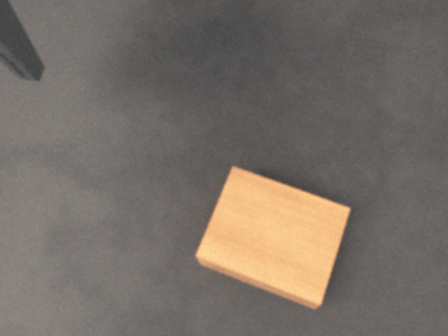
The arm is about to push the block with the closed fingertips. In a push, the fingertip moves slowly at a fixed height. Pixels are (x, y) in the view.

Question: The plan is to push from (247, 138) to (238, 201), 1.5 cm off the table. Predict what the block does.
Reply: It slides, and turns counterclockwise by about 20° (seen from above).
